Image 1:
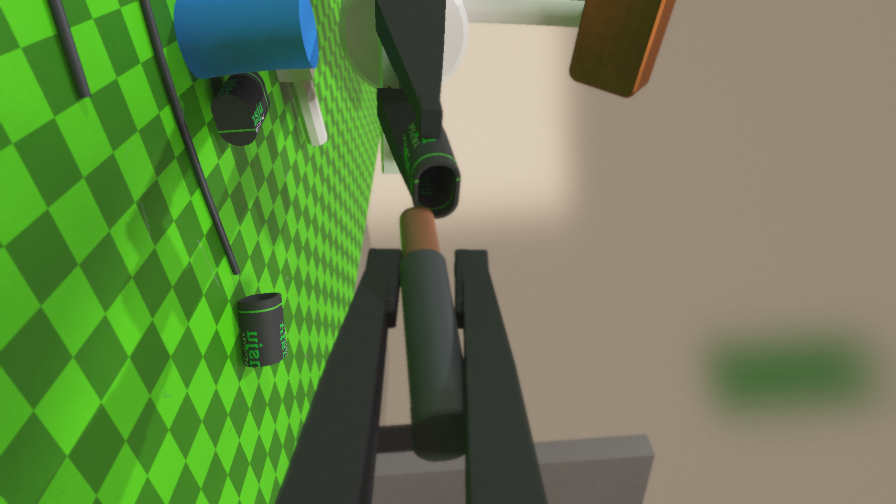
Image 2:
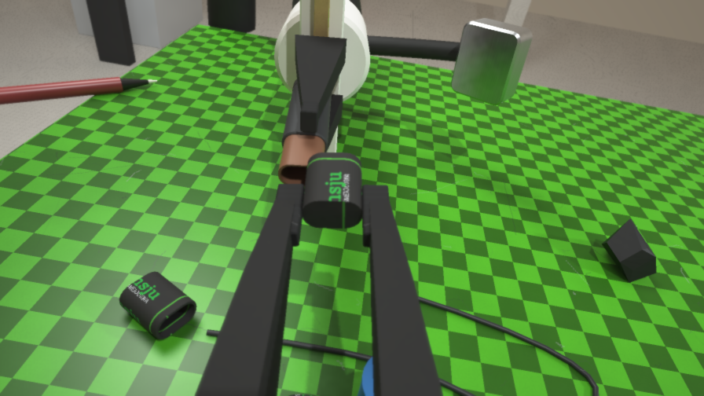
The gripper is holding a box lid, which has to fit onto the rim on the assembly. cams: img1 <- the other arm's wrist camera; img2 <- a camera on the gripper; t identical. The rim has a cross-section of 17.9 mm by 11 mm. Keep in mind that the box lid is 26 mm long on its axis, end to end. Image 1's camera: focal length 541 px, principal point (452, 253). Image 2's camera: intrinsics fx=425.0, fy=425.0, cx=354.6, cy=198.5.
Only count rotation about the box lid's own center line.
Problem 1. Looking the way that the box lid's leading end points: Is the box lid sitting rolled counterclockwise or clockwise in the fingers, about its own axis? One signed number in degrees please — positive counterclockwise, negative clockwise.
0

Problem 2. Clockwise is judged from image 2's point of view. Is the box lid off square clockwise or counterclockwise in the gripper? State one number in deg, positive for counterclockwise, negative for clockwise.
0

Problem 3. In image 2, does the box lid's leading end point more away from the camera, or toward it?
away

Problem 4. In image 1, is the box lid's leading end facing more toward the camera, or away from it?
toward
